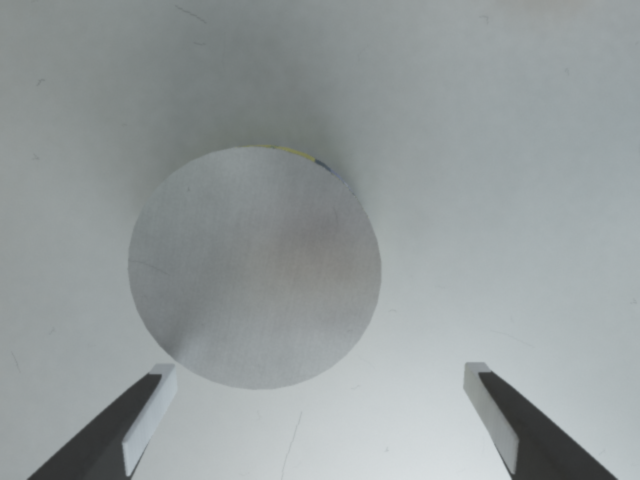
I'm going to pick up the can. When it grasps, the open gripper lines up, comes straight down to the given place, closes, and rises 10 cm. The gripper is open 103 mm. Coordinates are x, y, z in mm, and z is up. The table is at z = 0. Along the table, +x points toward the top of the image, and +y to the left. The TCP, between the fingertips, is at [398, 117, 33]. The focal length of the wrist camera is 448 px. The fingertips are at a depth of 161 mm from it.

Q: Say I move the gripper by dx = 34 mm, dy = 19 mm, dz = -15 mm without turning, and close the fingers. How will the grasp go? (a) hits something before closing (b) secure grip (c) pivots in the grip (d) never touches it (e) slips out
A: b

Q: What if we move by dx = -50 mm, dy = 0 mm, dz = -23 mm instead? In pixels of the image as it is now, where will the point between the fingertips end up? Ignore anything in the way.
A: [320, 452]

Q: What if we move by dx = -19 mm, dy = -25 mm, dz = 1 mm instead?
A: [388, 424]

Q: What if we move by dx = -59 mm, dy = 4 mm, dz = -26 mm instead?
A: [310, 465]
